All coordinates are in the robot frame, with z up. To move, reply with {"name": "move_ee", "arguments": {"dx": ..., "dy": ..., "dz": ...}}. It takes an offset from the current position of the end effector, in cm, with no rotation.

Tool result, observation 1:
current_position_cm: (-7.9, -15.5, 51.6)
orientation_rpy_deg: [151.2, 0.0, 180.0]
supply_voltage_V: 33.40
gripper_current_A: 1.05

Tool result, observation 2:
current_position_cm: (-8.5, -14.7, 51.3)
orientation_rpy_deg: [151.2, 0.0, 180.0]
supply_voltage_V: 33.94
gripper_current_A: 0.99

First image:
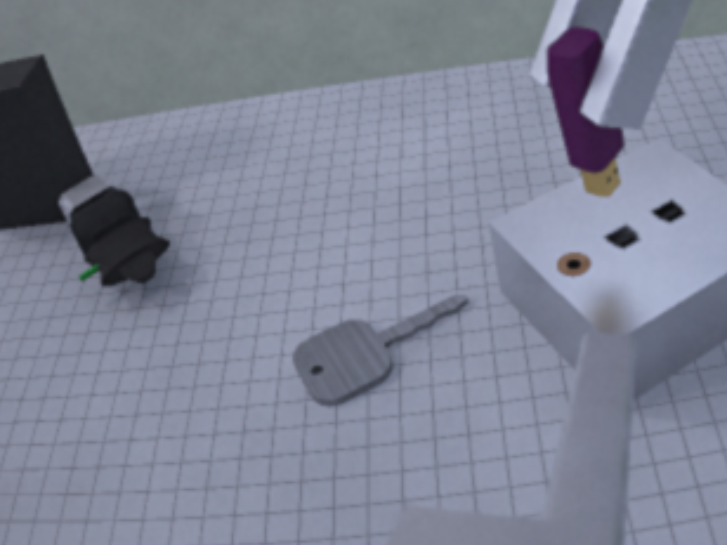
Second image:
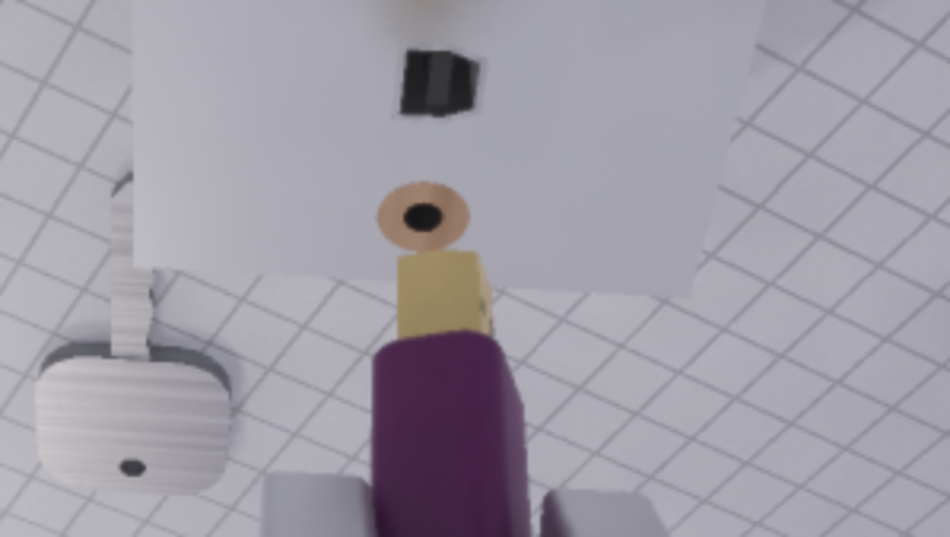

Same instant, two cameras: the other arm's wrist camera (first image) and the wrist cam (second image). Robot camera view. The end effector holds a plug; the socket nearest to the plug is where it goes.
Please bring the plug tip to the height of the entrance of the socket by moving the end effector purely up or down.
{"name": "move_ee", "arguments": {"dx": 0.0, "dy": 0.0, "dz": -2.2}}
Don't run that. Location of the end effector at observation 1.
(-7.9, -15.5, 51.6)
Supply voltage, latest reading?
33.94 V
